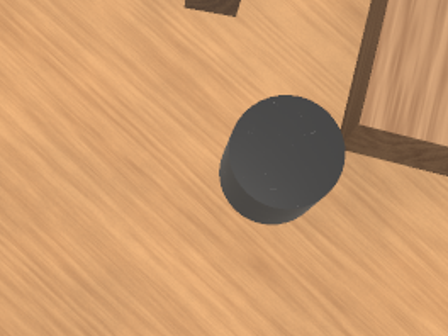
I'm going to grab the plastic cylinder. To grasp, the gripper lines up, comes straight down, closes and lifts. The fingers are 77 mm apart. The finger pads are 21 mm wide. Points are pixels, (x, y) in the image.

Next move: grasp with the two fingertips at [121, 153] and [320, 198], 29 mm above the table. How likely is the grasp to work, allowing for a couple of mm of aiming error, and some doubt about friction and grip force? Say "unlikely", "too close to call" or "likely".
unlikely
